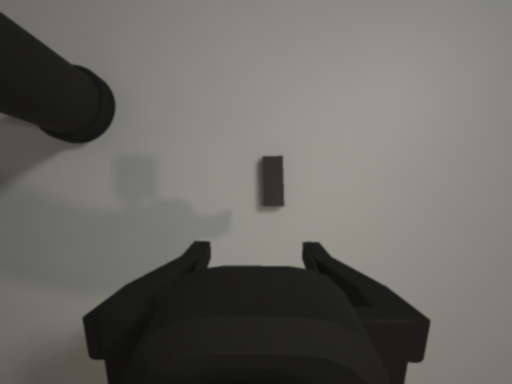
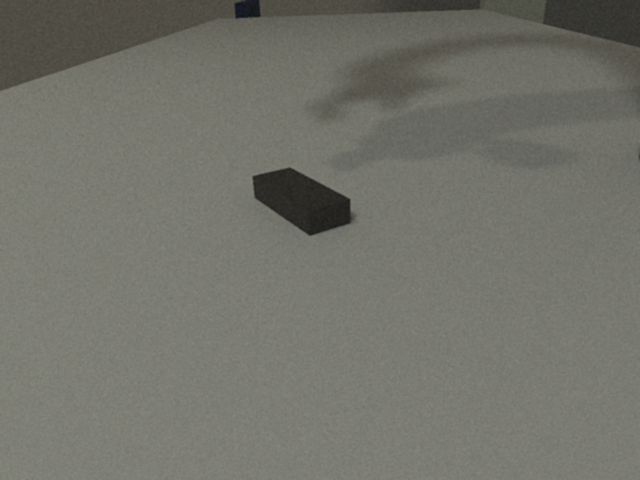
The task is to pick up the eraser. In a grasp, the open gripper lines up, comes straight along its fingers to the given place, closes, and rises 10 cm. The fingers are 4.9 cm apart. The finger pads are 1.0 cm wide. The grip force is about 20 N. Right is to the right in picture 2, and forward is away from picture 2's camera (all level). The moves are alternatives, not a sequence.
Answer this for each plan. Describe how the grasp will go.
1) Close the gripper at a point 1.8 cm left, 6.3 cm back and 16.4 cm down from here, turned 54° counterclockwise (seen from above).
A finger hits the eraser on the way in.
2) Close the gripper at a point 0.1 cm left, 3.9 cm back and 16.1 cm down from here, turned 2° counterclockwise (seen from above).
It's held firmly, and lifts cleanly.
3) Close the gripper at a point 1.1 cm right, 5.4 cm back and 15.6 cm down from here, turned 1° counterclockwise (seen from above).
It's held firmly, and lifts cleanly.
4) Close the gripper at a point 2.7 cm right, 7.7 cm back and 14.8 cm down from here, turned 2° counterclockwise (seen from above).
The fingers miss it, and close on air.
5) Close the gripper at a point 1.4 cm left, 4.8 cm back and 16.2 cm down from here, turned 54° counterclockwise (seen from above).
A finger catches its edge, and pushes it aside.
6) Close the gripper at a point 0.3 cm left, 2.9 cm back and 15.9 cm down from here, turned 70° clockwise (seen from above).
A finger hits the eraser on the way in.
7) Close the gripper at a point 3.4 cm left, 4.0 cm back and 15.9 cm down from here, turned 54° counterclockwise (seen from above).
The fingers miss it, and close on air.
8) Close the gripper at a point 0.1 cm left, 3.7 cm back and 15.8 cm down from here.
It's held firmly, and lifts cleanly.
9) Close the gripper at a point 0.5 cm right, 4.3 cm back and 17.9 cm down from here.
A finger hits the table on the way in.
